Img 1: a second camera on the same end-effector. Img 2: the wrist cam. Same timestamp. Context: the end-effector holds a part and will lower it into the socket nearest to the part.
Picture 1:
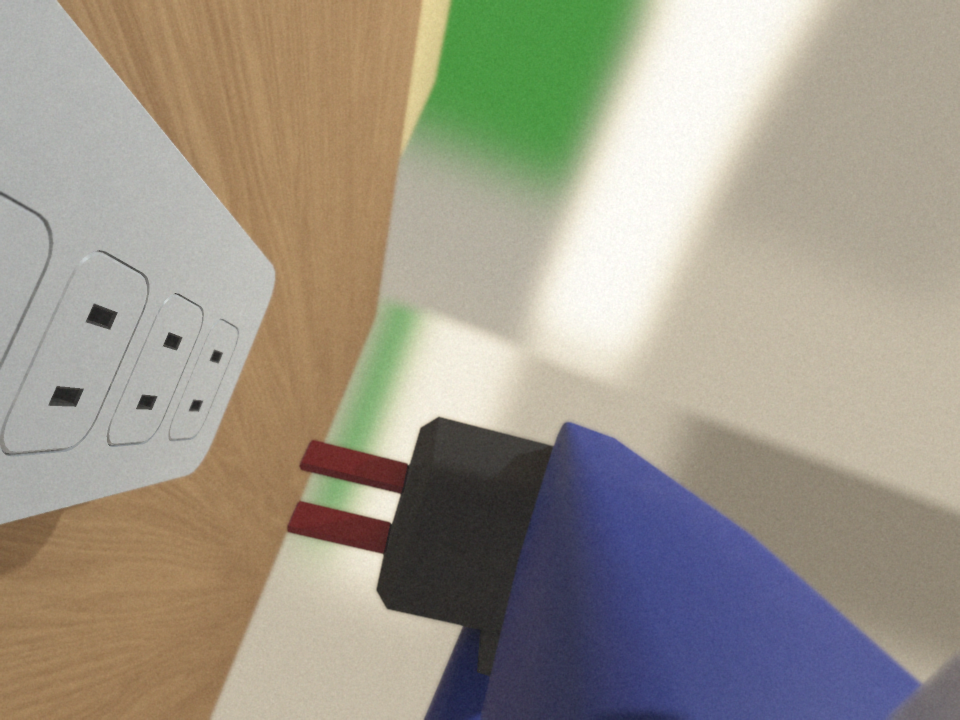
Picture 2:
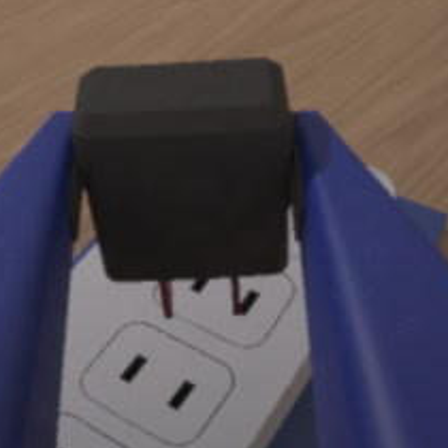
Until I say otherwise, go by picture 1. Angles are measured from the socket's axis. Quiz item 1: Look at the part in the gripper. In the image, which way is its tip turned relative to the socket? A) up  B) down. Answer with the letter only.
B

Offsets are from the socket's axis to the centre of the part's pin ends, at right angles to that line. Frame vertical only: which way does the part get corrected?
Toward the top

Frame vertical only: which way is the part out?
Toward the bottom

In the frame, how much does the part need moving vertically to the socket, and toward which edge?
8 mm, toward the top edge

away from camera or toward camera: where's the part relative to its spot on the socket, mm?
away from camera, 6 mm

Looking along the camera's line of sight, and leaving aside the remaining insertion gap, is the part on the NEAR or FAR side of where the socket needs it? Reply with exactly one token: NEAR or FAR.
FAR
